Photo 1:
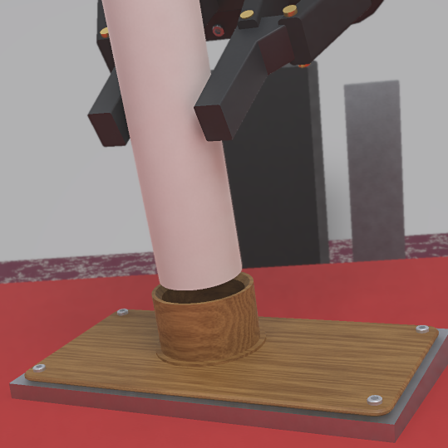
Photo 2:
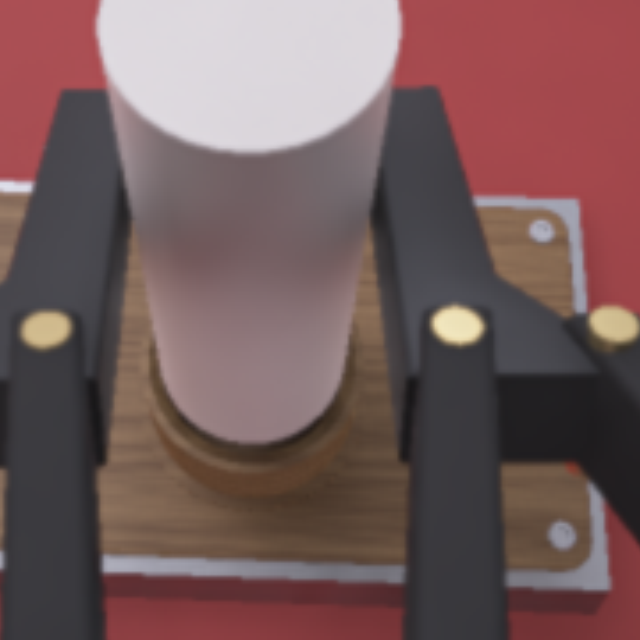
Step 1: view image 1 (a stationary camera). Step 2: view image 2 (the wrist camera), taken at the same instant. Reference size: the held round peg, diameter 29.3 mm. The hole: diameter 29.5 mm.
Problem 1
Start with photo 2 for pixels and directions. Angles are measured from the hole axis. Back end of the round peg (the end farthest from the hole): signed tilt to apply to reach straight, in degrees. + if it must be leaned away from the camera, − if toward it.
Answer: -3°
